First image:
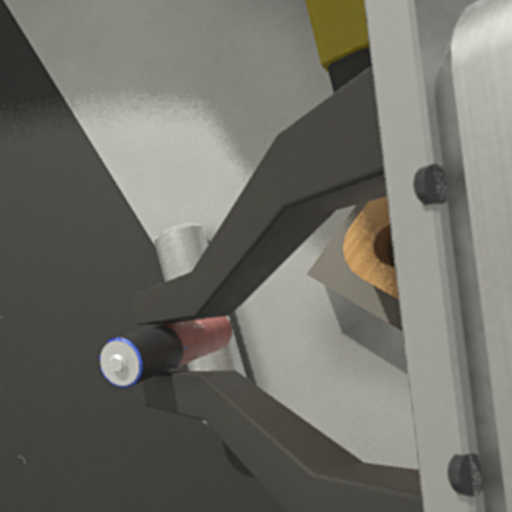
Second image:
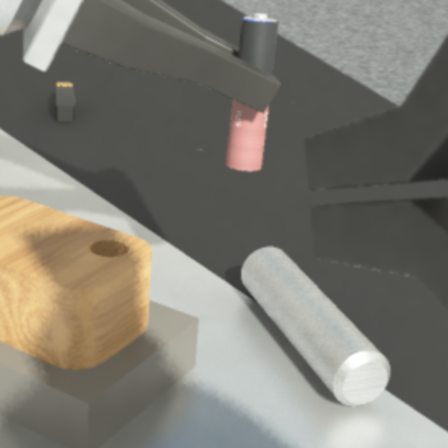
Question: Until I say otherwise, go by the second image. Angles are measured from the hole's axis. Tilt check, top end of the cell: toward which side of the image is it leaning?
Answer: Right
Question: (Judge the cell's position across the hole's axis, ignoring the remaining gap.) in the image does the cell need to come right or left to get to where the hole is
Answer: left
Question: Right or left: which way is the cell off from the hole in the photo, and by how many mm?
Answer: Right, 37.3 mm
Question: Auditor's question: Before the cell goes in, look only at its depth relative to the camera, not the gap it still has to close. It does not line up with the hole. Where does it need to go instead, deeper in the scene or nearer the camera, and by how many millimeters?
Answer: Nearer the camera, 23.8 mm
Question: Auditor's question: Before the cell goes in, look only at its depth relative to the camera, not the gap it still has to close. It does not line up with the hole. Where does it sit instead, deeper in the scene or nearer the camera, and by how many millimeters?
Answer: Deeper in the scene, 23.8 mm
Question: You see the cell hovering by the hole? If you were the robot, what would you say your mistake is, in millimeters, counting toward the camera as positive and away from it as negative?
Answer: -23.8 mm
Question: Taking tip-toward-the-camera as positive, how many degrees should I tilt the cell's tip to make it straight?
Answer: -8.3 degrees
